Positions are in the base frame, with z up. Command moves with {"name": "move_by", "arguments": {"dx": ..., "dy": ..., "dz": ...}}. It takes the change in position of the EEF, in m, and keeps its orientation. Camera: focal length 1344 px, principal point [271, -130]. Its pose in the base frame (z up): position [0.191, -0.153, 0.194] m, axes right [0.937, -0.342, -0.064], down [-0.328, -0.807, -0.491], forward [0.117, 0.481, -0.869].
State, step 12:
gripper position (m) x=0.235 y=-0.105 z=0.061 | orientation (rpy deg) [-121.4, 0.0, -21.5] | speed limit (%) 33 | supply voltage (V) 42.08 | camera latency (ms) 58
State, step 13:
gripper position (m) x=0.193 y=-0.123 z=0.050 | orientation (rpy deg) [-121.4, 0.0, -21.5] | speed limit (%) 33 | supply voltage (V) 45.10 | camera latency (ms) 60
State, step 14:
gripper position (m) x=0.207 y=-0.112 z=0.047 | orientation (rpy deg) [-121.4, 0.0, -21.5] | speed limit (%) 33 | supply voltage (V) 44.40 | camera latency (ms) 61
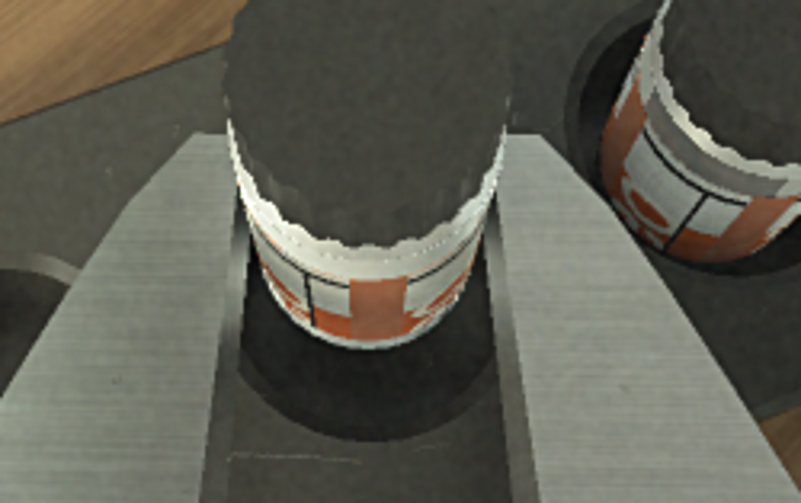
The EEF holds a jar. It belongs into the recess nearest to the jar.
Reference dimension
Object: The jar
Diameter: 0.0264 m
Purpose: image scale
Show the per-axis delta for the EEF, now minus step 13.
x=0.014 y=0.011 z=-0.003
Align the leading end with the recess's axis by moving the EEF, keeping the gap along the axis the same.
{"name": "move_by", "arguments": {"dx": -0.001, "dy": -0.003, "dz": 0.000}}
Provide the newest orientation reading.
[-121.4, 0.0, -21.5]
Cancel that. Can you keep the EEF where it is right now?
{"name": "move_by", "arguments": {"dx": 0.000, "dy": 0.000, "dz": 0.000}}
